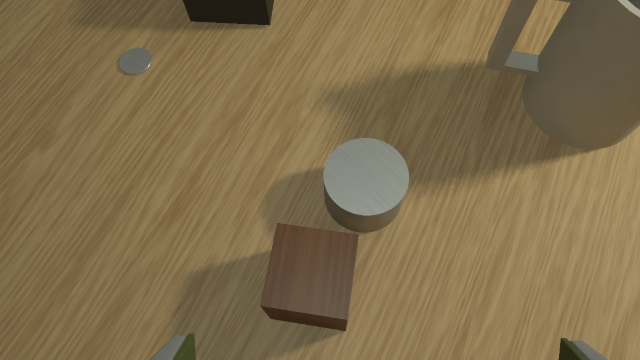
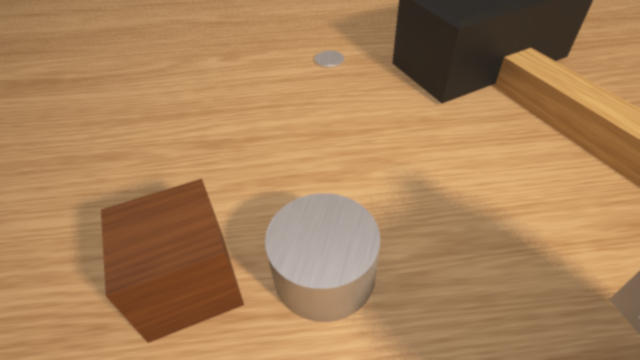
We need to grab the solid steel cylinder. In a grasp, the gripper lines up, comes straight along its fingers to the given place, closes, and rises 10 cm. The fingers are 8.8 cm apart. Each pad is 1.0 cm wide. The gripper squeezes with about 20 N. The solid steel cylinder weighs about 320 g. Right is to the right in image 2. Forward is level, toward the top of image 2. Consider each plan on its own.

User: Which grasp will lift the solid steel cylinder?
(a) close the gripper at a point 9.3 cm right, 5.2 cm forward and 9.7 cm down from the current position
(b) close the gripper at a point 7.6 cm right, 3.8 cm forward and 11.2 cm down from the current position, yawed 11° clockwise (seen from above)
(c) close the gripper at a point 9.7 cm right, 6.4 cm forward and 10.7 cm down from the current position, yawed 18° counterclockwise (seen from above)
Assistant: (b)

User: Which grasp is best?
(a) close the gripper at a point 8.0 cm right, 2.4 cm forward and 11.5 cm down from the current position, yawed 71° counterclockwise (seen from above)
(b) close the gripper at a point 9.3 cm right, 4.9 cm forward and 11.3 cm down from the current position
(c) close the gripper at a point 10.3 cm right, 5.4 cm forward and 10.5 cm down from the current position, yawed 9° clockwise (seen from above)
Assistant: (b)

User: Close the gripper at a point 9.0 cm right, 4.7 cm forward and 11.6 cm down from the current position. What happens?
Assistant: It's held firmly, and lifts cleanly.
